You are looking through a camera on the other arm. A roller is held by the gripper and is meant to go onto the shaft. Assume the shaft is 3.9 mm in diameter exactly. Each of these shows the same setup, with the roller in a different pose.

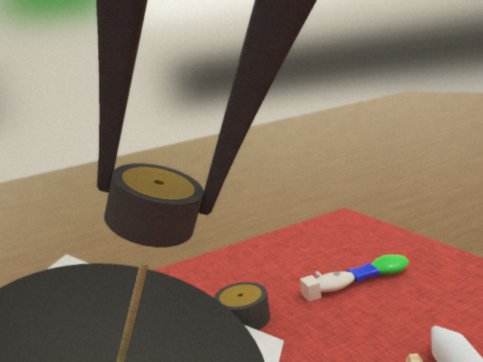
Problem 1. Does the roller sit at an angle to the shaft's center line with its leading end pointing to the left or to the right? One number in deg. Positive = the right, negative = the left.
0
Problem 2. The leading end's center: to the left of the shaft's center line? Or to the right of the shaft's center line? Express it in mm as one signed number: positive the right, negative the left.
-2.0

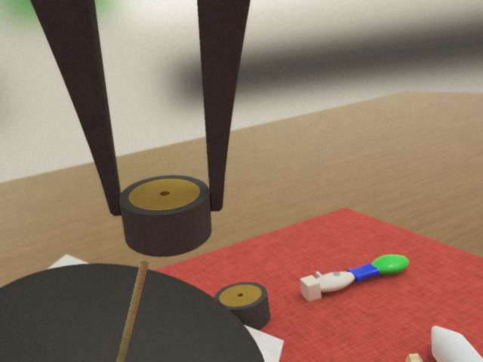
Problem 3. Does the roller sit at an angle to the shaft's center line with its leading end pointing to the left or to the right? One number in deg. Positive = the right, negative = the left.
18
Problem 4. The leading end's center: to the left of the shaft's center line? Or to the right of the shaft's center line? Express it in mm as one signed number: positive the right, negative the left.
7.7

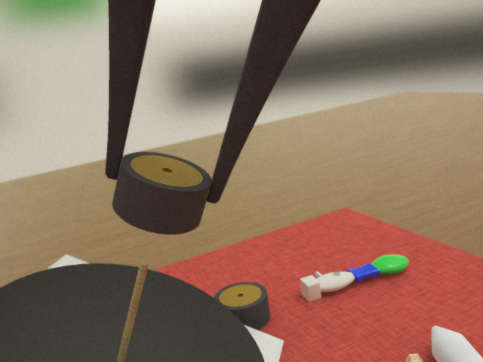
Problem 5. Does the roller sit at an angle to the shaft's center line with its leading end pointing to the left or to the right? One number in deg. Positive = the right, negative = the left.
0
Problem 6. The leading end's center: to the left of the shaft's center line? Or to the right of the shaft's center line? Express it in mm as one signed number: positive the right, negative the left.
0.0

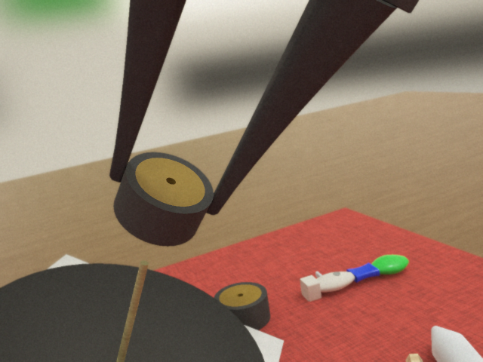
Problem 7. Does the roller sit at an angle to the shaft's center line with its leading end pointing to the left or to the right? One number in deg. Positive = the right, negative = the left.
-7
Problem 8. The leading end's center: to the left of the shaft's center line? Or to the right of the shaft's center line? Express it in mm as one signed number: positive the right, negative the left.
0.0

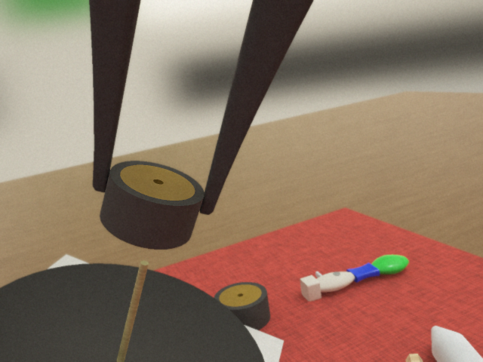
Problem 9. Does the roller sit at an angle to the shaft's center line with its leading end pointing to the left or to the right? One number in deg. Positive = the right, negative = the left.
-2
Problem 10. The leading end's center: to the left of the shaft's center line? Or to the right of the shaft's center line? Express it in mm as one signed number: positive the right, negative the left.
-3.2

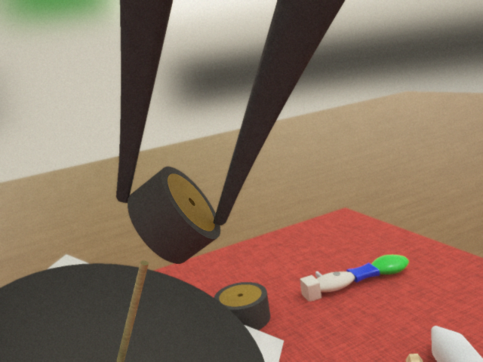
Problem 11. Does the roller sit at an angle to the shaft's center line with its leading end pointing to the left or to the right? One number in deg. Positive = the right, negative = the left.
-34
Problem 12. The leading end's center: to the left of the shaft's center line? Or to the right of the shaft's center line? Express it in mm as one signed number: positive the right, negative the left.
2.2
